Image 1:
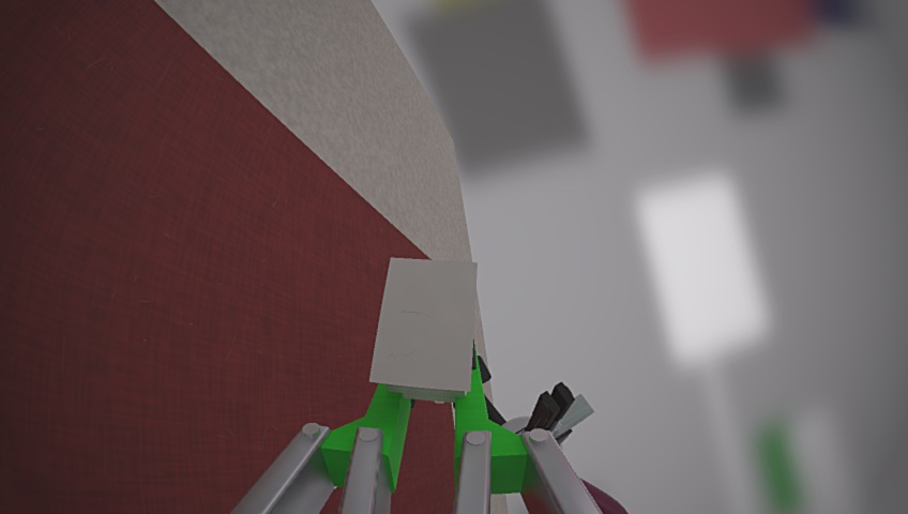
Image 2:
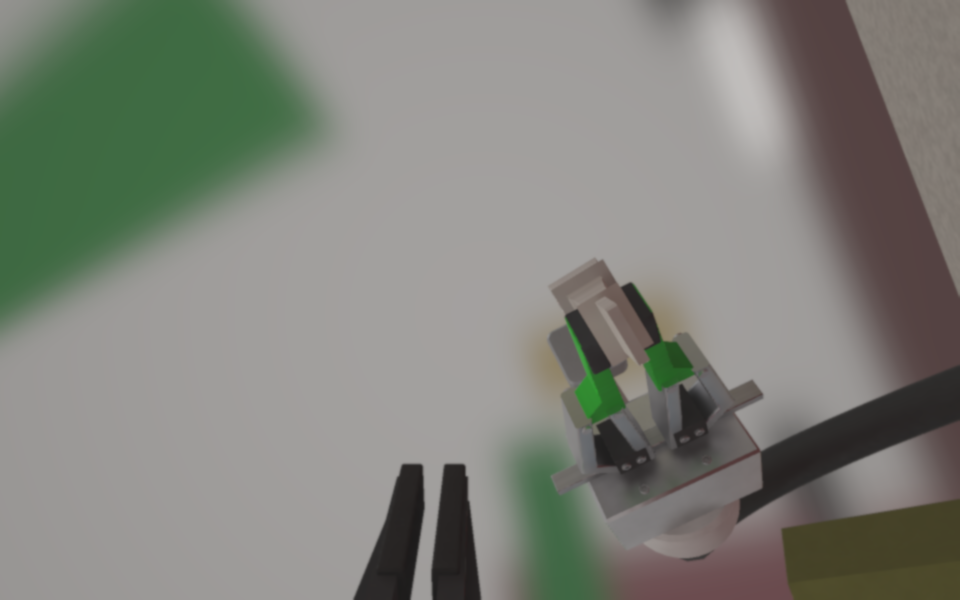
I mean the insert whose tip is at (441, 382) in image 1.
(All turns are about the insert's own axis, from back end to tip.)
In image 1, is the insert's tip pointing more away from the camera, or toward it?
away
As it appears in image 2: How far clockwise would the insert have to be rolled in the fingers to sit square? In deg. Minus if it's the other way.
4.3
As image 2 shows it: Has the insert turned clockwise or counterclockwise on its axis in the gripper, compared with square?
counterclockwise
